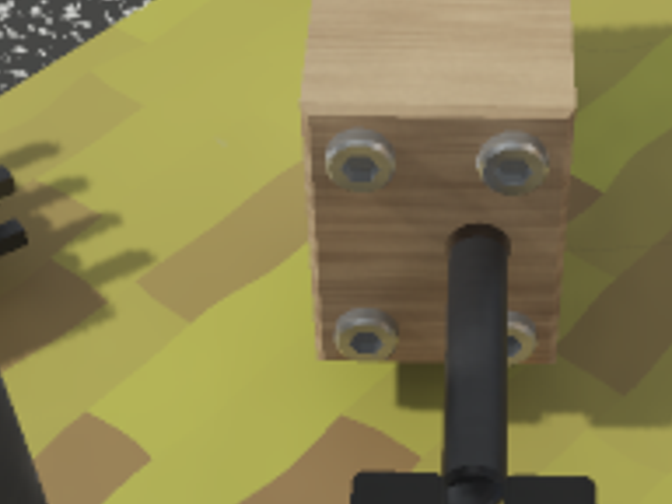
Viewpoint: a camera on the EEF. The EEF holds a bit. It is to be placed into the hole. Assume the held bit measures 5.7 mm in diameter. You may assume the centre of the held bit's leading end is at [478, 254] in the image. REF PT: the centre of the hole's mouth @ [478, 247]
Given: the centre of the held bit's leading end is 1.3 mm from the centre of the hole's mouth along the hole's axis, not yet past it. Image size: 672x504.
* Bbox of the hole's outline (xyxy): [445, 223, 511, 271]
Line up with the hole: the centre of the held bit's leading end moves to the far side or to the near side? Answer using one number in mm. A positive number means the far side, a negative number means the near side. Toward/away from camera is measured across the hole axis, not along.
0
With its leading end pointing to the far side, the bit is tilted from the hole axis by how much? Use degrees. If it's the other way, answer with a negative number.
0
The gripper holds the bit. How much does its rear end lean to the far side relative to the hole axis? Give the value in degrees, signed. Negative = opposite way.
0
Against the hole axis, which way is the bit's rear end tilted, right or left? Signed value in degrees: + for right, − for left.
0
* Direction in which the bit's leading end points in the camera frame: [0.02, -0.73, 0.68]
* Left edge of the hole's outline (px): [445, 247]
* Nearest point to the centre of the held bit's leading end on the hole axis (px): [478, 256]
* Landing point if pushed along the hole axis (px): [478, 245]
